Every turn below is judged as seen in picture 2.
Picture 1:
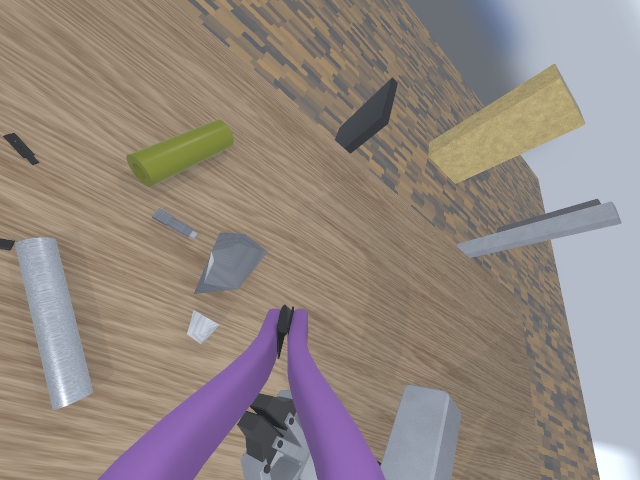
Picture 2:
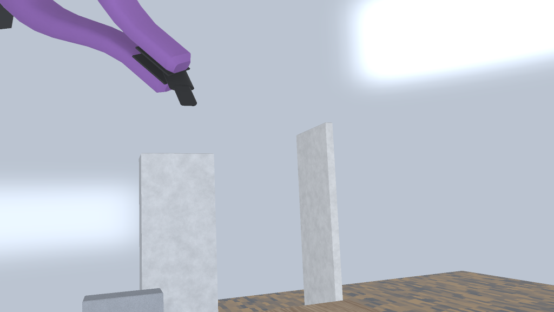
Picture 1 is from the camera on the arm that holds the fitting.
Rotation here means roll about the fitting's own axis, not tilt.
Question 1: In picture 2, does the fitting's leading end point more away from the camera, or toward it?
toward
